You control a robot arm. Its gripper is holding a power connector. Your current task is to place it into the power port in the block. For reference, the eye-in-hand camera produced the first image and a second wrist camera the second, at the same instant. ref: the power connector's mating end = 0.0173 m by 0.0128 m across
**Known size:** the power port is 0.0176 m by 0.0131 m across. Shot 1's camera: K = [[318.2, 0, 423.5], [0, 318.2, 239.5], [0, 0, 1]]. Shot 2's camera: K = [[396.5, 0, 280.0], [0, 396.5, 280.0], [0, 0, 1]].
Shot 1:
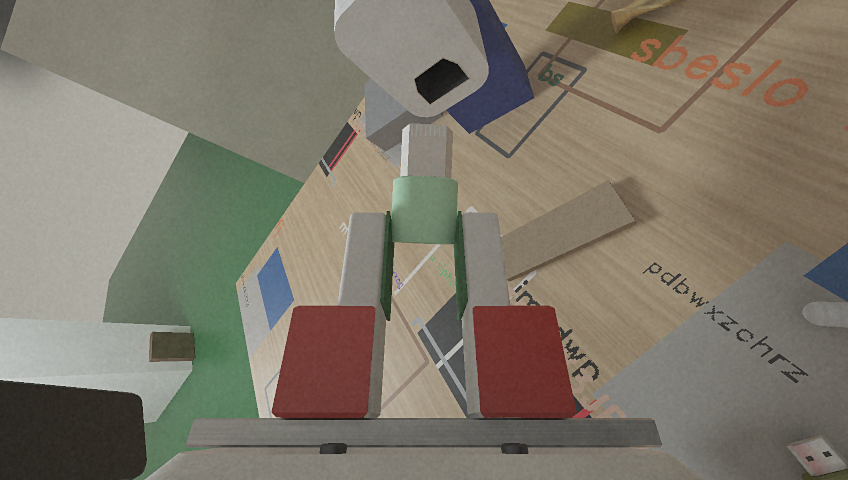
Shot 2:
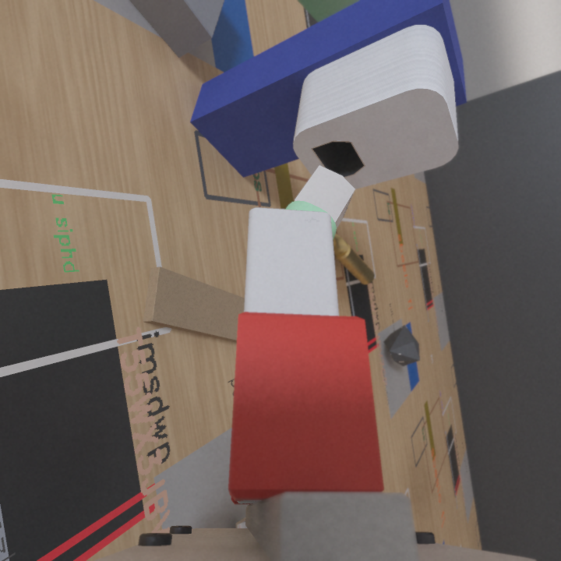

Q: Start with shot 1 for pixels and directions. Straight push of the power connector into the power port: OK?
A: No. Tilt the power connector's back end 10° right and 19° to the near side, pivoting on its leading end. Turn it 38° counterclockwise, as seen from its back end. Move the power connector 6.3 mm right and 1.8 mm to the near side. Then slide it straight in.
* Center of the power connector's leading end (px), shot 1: [427, 131]
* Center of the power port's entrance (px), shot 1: [438, 80]
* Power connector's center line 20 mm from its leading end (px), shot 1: [425, 188]
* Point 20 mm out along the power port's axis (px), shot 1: [445, 123]
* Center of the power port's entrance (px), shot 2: [340, 159]
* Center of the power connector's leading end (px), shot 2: [331, 193]
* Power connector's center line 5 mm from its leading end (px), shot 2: [325, 203]
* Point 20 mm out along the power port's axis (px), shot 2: [335, 205]
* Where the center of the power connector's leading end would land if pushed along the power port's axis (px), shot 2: [336, 146]
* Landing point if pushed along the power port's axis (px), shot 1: [422, 87]
